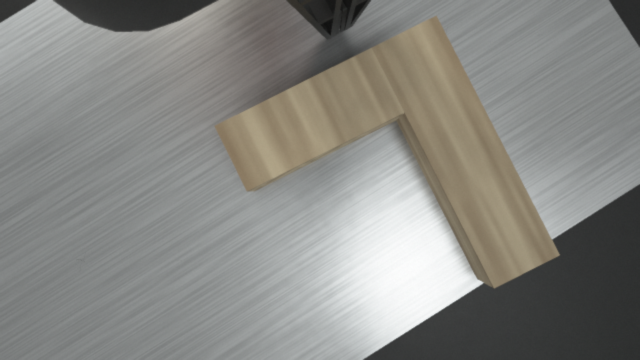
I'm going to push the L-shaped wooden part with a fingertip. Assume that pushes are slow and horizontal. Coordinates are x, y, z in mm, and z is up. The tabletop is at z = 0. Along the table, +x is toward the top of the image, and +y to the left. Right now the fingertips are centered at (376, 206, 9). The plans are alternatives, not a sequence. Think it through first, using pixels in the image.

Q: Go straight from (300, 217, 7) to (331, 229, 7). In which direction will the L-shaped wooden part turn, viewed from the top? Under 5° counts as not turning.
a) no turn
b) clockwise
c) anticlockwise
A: Center of mass: (399, 141)
Path: (311, 212) to (280, 137)
Looking along the push, its line passes 44 mm left of the center of mass.
Pushing on the left turns it clockwise.
Answer: b

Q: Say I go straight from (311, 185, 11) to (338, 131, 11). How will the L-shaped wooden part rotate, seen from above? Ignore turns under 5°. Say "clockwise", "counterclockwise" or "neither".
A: Center of mass: (399, 141)
Path: (391, 186) to (524, 119)
Looking along the push, its line passes 15 mm right of the center of mass.
Pushing on the right turns it counterclockwise.
Answer: counterclockwise

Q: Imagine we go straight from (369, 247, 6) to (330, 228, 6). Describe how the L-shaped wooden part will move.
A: Center of mass: (399, 141)
Path: (237, 46) to (284, 141)
Looking along the push, its line passes 41 mm right of the center of mass.
Pushing on the right turns it counterclockwise.
Answer: It slides, and turns counterclockwise by about 10° (seen from above).
